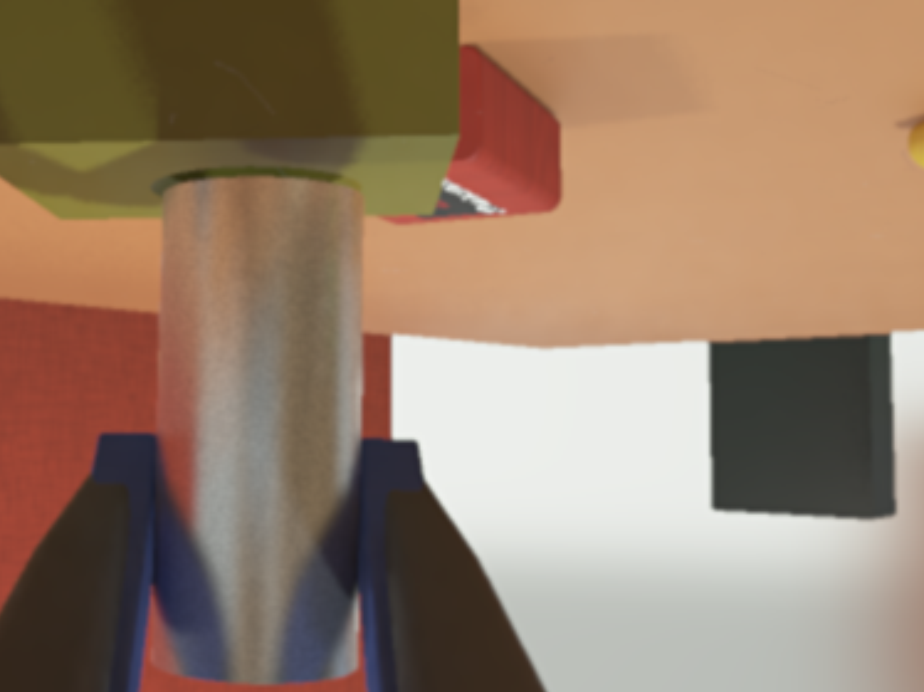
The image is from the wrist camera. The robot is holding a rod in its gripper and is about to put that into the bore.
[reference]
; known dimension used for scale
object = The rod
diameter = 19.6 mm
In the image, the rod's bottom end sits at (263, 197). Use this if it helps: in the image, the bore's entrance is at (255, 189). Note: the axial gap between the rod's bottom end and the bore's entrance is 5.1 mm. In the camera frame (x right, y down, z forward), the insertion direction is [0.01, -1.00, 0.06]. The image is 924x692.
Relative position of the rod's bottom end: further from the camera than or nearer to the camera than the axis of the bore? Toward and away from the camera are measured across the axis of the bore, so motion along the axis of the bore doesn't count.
nearer
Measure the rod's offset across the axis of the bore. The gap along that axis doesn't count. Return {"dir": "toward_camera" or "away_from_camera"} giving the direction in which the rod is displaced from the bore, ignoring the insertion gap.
{"dir": "toward_camera"}
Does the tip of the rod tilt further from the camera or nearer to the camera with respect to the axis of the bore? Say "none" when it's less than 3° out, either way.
none
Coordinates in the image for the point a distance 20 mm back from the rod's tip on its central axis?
(259, 402)
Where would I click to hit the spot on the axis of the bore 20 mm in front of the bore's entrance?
(254, 362)
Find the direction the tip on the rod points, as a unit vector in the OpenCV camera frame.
[0.02, -1.00, 0.06]
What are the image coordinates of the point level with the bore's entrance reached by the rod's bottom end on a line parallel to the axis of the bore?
(263, 146)
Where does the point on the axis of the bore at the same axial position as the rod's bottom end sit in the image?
(255, 233)
